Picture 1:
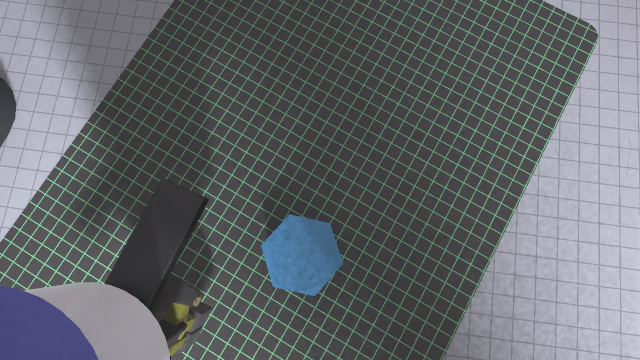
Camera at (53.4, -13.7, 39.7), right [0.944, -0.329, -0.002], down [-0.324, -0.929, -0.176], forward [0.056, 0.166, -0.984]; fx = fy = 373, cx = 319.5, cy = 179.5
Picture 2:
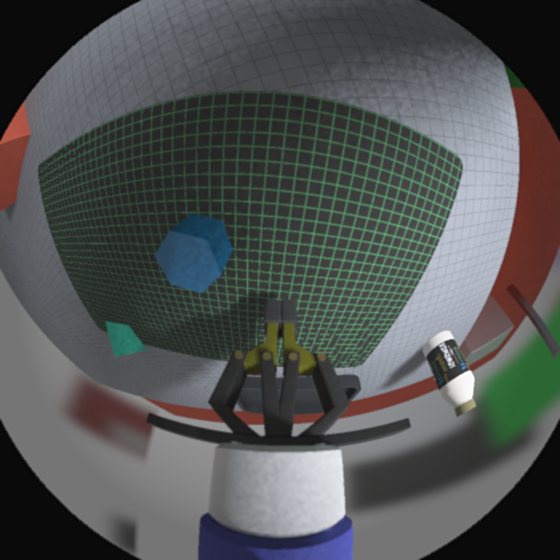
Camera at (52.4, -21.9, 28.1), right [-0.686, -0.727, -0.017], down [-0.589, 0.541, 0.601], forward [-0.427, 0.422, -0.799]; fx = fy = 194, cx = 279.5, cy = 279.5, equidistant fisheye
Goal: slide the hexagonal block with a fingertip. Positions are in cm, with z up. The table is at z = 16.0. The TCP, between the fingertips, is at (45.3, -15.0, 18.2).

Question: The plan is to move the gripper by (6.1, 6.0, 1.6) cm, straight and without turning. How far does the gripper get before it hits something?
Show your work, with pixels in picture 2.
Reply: Path of the gripper's tip: (281, 308) to (164, 315)
Height above the table: 2.2 cm to 3.8 cm
Nothing is in the way.
Answer: All the way

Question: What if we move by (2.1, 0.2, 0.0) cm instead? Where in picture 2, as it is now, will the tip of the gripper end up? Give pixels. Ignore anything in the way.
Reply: (257, 293)

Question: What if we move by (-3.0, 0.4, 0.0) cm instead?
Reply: (302, 329)

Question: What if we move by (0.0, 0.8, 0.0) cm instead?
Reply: (272, 313)

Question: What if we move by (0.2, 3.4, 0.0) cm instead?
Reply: (248, 326)

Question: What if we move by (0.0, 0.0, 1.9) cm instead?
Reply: (280, 329)

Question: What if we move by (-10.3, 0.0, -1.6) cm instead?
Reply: (345, 345)

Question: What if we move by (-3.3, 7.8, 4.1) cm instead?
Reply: (242, 397)

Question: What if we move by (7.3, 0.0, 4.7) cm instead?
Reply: (158, 292)
